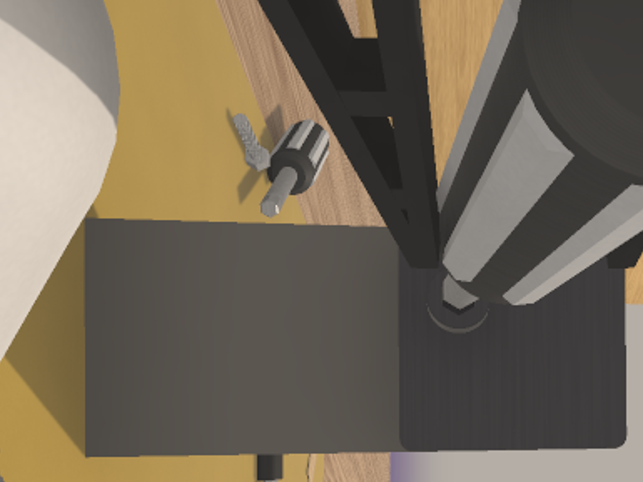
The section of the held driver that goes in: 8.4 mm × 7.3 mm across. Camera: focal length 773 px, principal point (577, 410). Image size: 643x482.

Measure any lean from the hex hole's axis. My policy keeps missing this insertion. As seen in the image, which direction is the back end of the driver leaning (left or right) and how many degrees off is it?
Right, 7 degrees

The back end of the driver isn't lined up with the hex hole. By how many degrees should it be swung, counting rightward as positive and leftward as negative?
-7°

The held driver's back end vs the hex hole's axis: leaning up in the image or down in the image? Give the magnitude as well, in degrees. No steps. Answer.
0°

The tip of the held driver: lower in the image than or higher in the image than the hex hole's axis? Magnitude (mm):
Higher, 0.1 mm

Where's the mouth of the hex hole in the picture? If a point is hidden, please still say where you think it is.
(458, 296)

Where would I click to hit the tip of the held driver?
(459, 291)

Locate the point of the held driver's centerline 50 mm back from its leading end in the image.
(498, 242)

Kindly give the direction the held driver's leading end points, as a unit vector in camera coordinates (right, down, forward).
[-0.28, 0.01, 0.96]

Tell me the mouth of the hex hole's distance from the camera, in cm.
18.8 cm

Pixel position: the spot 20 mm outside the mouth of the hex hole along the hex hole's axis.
(459, 282)

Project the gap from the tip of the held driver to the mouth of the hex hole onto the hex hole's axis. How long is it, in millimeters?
Can't tell exactly from nearly end-on: probably 0 to 15 mm. A look from the side would settle it.

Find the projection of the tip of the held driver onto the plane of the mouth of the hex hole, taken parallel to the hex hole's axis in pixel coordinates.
(459, 296)

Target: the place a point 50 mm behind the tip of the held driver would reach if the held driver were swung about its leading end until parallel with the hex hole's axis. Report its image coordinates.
(463, 242)
